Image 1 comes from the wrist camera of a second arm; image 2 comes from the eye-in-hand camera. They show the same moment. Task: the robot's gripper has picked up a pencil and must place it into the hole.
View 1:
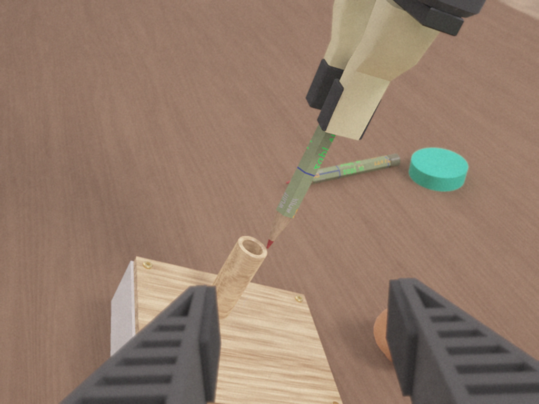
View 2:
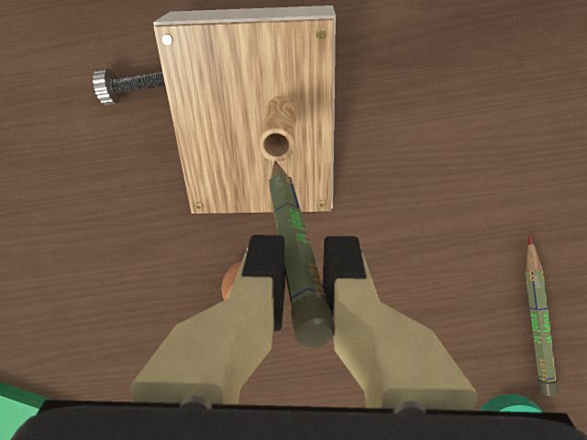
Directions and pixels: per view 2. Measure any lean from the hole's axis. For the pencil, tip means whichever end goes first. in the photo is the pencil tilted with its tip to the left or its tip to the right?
left
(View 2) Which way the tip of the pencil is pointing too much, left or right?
It points too much to the left.
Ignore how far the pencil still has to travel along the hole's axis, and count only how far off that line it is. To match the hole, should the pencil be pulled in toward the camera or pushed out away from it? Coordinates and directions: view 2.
Pulled in
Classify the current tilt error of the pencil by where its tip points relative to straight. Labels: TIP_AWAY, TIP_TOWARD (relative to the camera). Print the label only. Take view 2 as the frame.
TIP_AWAY
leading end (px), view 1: (267, 248)
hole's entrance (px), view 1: (253, 246)
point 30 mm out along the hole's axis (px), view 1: (283, 197)
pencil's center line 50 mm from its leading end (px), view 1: (314, 155)
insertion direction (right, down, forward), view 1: [-0.46, 0.76, 0.46]
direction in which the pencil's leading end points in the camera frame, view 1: [-0.42, 0.85, 0.32]
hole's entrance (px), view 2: (276, 145)
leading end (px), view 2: (275, 161)
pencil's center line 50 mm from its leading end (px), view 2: (290, 228)
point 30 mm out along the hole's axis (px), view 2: (271, 180)
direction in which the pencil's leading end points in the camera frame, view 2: [-0.14, -0.55, 0.82]
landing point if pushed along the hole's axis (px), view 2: (275, 160)
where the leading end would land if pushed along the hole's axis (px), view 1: (265, 250)
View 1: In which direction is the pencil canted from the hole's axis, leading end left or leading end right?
right
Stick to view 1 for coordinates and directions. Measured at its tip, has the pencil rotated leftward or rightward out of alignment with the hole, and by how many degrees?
Rightward, 5°
